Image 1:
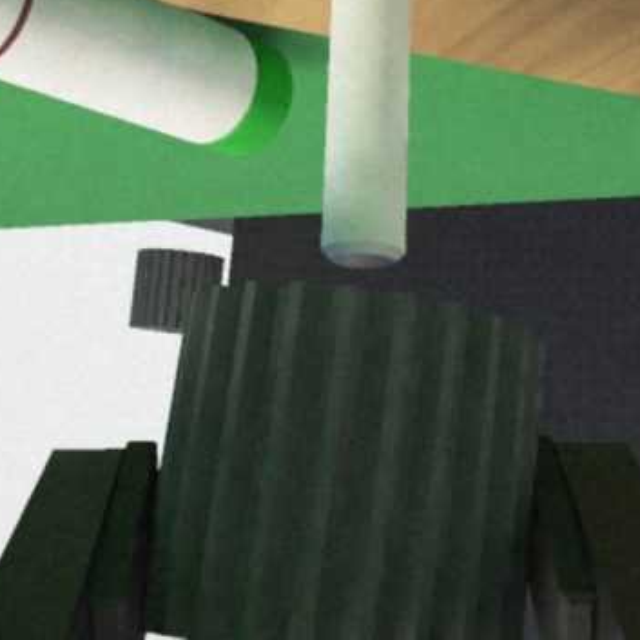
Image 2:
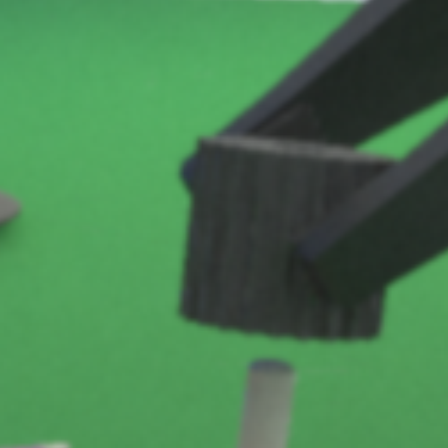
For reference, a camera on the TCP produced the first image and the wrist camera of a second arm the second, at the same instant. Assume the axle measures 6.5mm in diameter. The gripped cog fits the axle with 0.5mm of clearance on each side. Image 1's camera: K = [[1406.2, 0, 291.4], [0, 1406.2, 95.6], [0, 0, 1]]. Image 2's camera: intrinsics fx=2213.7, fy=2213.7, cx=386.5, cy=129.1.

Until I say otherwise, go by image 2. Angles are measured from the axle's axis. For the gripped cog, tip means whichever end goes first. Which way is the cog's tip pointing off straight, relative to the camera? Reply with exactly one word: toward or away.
toward
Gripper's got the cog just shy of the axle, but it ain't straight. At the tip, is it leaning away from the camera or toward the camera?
Toward
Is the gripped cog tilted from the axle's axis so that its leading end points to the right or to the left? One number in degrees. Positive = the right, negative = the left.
+1
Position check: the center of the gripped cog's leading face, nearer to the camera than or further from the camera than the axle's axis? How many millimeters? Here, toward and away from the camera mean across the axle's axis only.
nearer, 0.2 mm
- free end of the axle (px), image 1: (362, 260)
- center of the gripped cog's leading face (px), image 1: (364, 328)
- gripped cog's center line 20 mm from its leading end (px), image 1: (330, 603)
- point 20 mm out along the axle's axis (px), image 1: (354, 527)
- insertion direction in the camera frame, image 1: [0.05, -0.94, 0.34]
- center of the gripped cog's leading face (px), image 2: (279, 324)
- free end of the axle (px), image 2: (272, 362)
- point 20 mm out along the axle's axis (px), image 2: (292, 217)
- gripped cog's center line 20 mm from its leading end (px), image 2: (296, 176)
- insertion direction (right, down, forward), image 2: [-0.14, 0.98, 0.13]
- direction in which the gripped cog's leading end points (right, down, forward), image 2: [-0.11, 0.99, 0.05]
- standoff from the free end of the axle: 5.4 mm
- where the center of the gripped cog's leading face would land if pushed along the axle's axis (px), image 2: (274, 363)
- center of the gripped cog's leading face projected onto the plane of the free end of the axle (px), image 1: (366, 260)
